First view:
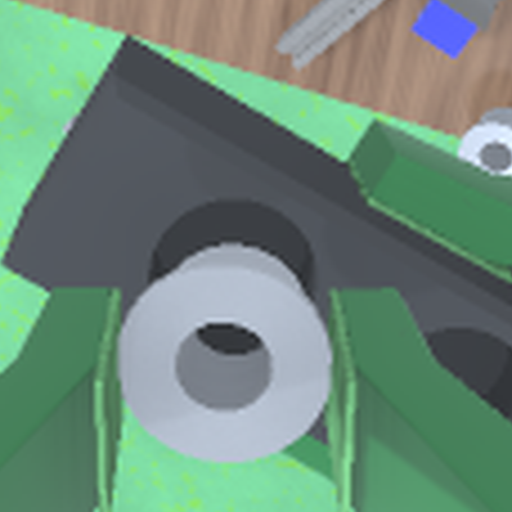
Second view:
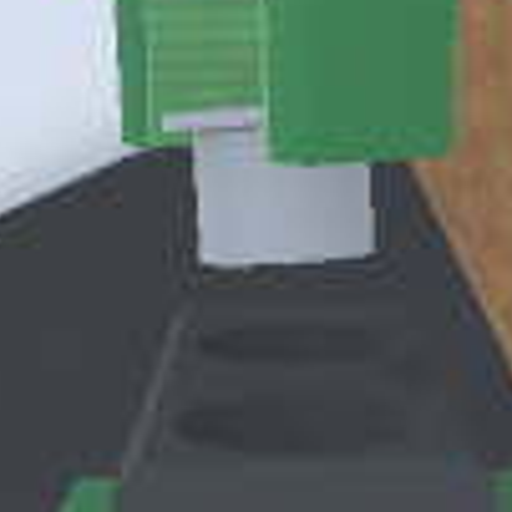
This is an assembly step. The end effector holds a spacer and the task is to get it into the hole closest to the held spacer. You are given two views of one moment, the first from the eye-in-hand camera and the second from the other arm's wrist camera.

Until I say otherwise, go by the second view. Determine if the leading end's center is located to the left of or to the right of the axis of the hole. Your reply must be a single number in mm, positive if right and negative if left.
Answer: -1.0

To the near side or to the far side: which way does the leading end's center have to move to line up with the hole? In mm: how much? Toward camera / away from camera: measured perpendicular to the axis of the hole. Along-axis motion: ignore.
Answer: 0.7 mm to the far side

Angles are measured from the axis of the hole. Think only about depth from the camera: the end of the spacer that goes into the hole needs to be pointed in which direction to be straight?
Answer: Away from the camera
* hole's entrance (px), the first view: [232, 279]
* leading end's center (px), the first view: [233, 314]
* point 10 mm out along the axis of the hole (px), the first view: [233, 304]
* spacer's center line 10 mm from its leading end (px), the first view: [228, 342]
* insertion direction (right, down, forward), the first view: [0.01, -0.24, 0.97]
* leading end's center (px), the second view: [287, 256]
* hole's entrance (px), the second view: [297, 342]
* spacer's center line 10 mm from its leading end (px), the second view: [282, 175]
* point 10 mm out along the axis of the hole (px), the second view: [295, 263]
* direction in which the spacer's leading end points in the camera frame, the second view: [0.07, 0.99, 0.10]
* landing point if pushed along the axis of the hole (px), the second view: [289, 343]
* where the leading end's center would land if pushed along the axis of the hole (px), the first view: [233, 286]
